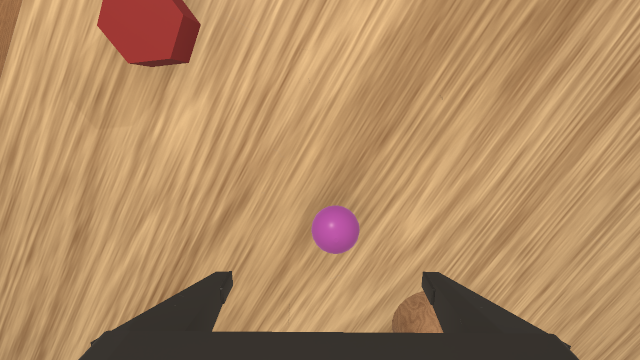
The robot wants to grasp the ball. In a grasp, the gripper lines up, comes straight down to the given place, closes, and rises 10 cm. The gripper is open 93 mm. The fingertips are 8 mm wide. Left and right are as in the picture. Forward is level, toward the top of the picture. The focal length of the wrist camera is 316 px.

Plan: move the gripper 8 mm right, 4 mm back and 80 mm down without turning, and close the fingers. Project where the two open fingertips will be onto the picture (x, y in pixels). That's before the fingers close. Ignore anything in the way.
(275, 221) and (401, 221)

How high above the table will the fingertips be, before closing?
14 mm

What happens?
It's held firmly, and lifts cleanly.

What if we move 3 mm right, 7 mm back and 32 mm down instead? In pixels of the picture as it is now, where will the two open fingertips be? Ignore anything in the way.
(253, 258) and (409, 258)

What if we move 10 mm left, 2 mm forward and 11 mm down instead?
(219, 261) and (395, 261)

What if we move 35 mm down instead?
(249, 245) and (404, 245)

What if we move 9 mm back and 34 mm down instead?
(249, 259) and (403, 259)

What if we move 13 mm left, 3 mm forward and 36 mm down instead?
(228, 240) and (382, 240)

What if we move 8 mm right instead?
(249, 278) and (438, 278)

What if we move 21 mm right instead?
(275, 278) and (465, 279)
